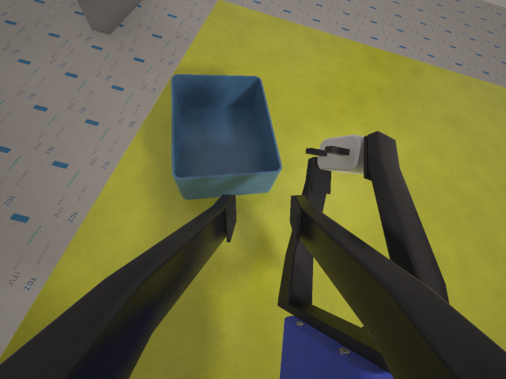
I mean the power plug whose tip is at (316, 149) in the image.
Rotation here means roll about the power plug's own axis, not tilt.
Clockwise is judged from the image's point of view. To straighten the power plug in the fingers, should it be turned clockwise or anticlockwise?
anticlockwise
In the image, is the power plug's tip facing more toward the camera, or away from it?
toward
